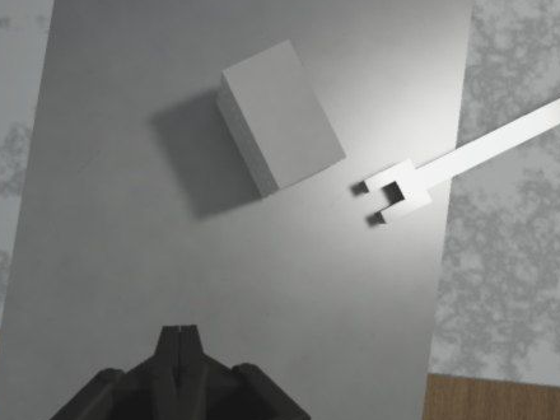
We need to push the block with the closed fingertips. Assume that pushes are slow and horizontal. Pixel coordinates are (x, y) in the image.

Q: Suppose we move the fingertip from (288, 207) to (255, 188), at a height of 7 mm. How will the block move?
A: It slides, and turns clockwise by about 20° (seen from above).
